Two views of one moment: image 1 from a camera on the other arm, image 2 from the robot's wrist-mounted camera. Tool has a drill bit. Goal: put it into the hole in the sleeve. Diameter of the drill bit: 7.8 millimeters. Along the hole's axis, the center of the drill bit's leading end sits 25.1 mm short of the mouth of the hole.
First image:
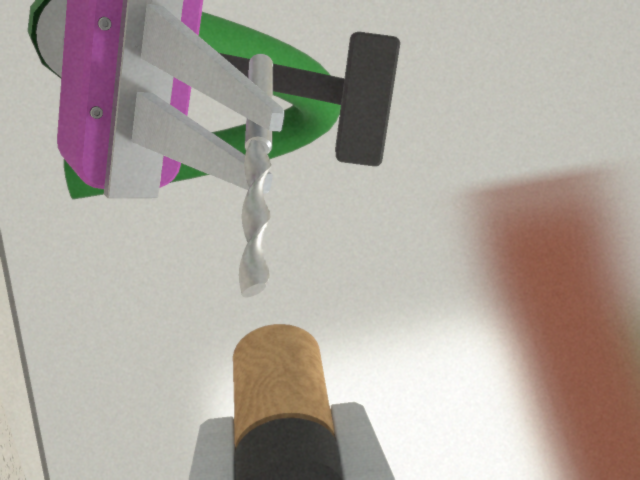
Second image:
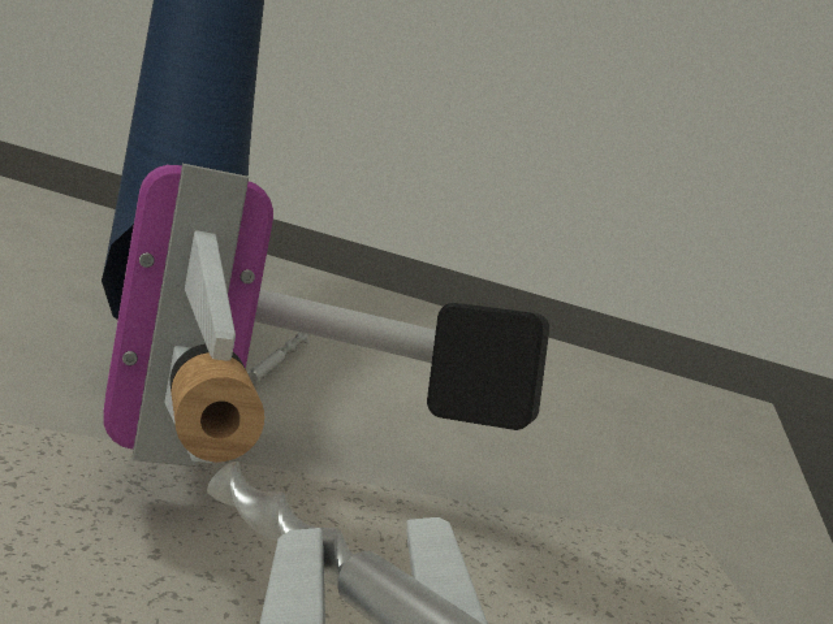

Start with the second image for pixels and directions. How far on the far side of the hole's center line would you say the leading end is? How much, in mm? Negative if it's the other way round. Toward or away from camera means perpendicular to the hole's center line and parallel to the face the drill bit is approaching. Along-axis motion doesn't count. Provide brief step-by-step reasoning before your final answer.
The second image: leading end at (223,477), hole at (220,419)
The first image: leading end at (253,290), hole at (276,357)
Let g be the gap along the axis, d the offset away from the second image's camera, and s the offset to the right in the second image
s ≈ -2.5 mm
In the second image it looks 10.6 mm out along the axis: 0.3 g + 0.95 d + 0.02 s = 10.6
In the first image it looks 16.7 mm out along the axis: 0.69 g + 0.3 d + 0.66 s = 16.7
Solving: g = 25.2 mm, d = 3.3 mm
So: 3.3
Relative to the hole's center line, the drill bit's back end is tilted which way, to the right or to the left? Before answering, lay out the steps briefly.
Leading end at (223,477)
50 mm back along its center line: (356,574)
If it were straight, that would be at (256,606)
The difference has a component of 106.3 px to the right
At about 7.32 px/mm, that's 106.3 / 7.32 = 14.5 mm
Its back end leans asin(14.5 / 50) = 17° that way, so its leading end points to the left
So: Right
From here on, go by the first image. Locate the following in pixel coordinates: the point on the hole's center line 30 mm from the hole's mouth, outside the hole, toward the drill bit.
(268,273)
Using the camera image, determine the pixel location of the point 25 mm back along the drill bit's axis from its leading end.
(256,214)
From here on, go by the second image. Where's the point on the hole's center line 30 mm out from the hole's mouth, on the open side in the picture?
(234,467)
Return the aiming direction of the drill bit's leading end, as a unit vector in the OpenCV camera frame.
[-0.55, -0.11, 0.82]
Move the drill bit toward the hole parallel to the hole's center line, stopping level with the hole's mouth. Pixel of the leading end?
(212,437)
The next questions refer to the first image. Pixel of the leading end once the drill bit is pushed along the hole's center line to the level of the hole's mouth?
(258,362)
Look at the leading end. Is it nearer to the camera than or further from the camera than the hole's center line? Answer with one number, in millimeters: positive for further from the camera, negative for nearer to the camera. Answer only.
1.1
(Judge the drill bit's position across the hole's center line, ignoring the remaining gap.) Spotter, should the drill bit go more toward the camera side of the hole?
Yes
